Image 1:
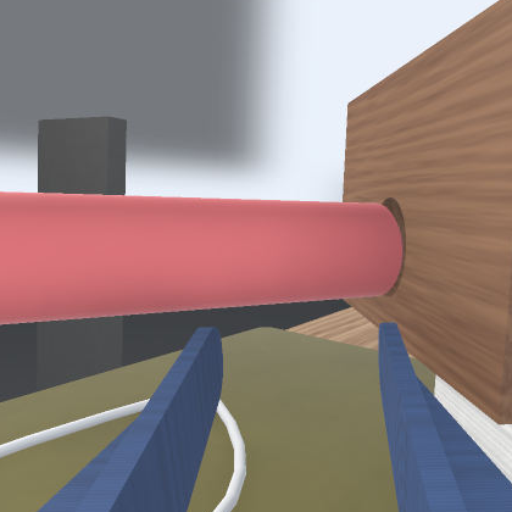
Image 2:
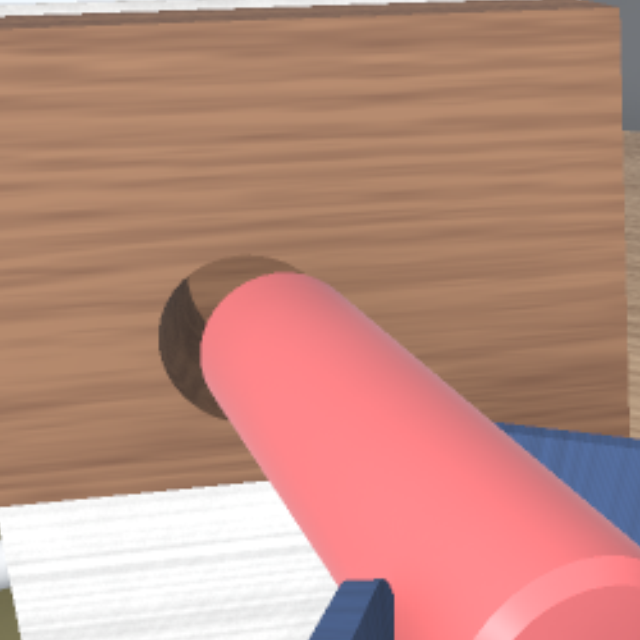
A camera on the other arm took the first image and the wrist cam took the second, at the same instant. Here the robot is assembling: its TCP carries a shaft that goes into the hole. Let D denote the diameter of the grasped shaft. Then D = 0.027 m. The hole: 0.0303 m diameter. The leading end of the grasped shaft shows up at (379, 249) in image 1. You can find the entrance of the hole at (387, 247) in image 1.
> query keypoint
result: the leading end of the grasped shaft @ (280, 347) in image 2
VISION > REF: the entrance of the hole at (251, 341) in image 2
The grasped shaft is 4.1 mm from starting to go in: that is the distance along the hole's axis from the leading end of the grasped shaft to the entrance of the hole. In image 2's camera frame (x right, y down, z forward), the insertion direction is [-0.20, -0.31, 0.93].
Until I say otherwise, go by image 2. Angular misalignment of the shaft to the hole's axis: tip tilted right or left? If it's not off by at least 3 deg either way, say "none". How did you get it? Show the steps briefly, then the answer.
Tip at (280, 347)
50 mm back along its center line: (369, 447)
If it were straight, that would be at (263, 456)
The difference has a component of 103.0 px right
At about 7.57 px/mm, that's 103.0 / 7.57 = 13.6 mm
Its tail end leans asin(13.6 / 50) = 16° that way, so its tip points left
=> Left
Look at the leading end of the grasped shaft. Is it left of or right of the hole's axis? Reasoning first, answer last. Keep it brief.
Tip at (280, 347), hole at (251, 341)
Gap along the axis ≈ 4.1 mm
Pushed straight in, it lands at (281, 340)
Its miss has a component of 29.6 px right
Scale that way ≈ 6.02 px/mm
Offset = 29.6 / 6.02 = 4.9 mm
=> Right
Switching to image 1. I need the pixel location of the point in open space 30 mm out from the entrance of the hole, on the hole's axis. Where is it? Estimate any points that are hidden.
(289, 244)
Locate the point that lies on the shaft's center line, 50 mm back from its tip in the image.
(211, 253)
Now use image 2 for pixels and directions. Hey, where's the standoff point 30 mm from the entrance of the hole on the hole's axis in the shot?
(237, 398)
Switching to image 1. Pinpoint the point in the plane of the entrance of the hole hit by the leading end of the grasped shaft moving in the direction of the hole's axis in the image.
(393, 249)
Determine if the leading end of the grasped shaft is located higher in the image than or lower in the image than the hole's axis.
Lower
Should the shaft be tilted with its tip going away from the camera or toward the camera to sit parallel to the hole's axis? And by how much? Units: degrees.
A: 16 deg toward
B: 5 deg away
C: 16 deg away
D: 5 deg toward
A
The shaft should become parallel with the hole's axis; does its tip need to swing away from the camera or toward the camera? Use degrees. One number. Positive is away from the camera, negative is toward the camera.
-16
